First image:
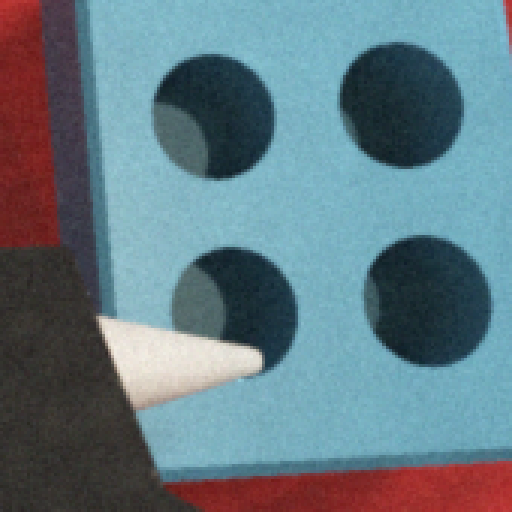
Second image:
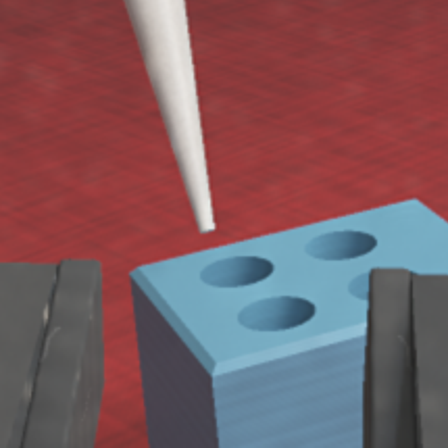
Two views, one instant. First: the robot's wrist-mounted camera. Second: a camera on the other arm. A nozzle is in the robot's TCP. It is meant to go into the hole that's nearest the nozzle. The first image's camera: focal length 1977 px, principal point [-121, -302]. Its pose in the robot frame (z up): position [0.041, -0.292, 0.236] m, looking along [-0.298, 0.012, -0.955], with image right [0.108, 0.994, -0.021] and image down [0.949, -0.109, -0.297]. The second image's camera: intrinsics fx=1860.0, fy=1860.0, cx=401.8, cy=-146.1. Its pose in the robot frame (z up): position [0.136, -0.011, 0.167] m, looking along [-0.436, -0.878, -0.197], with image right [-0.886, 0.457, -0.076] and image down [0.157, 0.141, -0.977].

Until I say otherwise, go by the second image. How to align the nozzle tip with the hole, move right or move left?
right

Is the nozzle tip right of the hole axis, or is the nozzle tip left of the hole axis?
left

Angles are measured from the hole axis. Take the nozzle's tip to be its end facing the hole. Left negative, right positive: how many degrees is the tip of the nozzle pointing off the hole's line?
7°

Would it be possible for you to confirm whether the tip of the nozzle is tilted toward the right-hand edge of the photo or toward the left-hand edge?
It is tilted toward the right-hand edge.

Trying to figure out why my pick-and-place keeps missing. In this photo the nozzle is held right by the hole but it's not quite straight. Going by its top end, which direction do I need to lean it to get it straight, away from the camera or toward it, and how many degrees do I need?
Toward the camera, 32°

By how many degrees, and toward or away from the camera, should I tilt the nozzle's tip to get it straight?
32 degrees, away from the camera.

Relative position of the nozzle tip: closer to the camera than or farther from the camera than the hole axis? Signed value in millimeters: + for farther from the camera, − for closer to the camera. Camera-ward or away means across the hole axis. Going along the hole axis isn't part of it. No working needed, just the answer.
-1.0

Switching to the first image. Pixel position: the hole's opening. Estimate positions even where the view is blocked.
[234, 312]

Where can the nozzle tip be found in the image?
[250, 361]

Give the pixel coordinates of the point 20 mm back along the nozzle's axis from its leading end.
[145, 366]

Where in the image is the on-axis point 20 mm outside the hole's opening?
[272, 312]

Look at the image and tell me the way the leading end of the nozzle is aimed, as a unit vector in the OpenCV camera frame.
[0.56, 0.25, 0.79]

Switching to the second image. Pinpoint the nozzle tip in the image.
[207, 231]

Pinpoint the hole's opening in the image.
[236, 271]

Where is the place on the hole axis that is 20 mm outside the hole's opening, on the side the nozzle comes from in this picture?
[224, 148]

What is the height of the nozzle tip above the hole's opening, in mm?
7.5 mm

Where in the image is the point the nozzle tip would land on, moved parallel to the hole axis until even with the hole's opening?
[211, 277]

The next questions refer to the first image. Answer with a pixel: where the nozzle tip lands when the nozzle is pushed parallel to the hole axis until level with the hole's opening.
[237, 359]

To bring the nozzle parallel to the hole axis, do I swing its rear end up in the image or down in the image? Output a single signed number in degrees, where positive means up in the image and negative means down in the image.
0
